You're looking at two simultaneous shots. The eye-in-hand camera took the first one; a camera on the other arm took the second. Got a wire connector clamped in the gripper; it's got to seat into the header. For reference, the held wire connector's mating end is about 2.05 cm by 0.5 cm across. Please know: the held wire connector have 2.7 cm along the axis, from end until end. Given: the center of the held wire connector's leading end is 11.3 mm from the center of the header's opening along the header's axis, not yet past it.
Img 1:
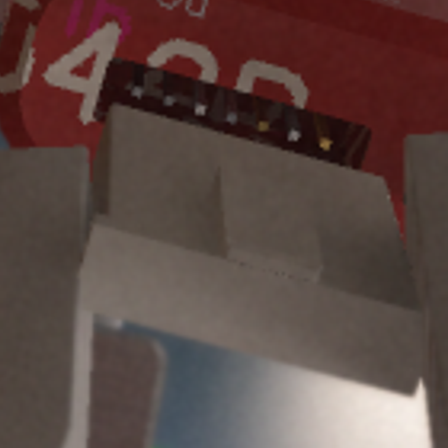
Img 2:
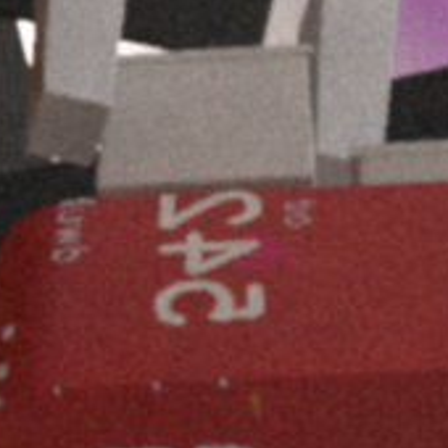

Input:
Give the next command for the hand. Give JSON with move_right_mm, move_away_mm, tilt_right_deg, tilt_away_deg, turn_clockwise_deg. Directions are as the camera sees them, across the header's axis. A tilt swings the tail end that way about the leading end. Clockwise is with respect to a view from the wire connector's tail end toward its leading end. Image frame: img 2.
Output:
{"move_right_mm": -0.1, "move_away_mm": -0.1, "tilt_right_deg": 0, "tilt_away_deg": 0, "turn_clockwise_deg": 0}

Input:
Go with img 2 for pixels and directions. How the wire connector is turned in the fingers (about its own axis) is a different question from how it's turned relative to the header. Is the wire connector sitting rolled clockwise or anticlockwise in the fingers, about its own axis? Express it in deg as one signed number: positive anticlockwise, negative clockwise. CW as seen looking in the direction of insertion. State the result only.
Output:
-18.7
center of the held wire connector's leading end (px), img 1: (239, 171)
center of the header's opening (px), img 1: (232, 124)
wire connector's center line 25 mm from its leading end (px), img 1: (254, 301)
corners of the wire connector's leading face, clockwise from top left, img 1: (110, 101), (386, 177), (366, 240), (91, 165)
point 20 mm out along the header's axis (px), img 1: (243, 214)
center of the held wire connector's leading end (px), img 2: (206, 204)
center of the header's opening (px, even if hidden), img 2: (205, 270)
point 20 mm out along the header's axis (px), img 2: (207, 157)
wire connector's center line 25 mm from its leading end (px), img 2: (208, 80)
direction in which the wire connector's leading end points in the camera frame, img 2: [0.00, 0.53, -0.85]
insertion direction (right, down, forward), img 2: [-0.01, 0.53, -0.85]
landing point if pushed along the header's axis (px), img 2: (205, 271)
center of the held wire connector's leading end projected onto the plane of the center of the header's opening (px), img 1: (233, 123)

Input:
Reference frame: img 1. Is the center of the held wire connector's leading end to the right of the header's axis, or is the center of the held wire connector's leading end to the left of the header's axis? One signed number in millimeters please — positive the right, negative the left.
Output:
0
